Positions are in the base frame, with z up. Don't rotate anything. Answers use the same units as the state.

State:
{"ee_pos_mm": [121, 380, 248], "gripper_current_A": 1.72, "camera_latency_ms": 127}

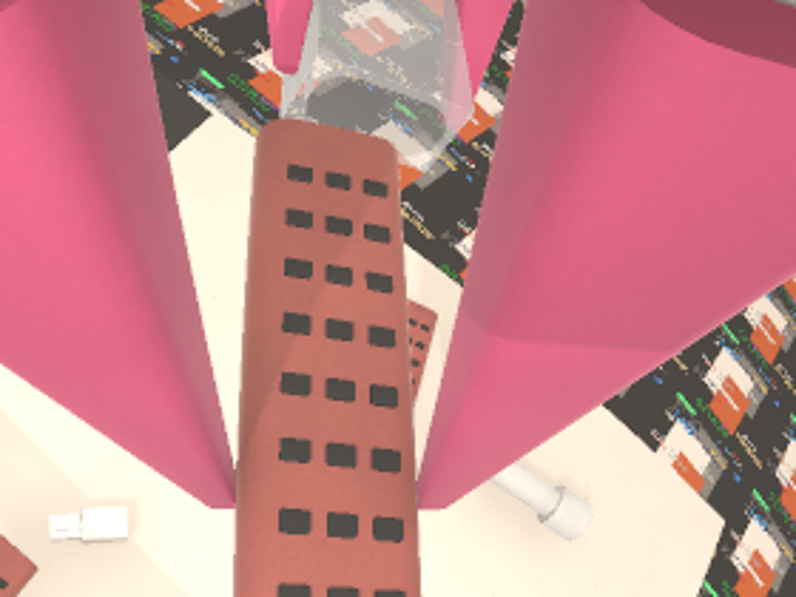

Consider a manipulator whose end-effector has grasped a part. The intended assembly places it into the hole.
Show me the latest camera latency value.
127 ms
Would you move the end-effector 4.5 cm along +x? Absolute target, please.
[166, 380, 248]
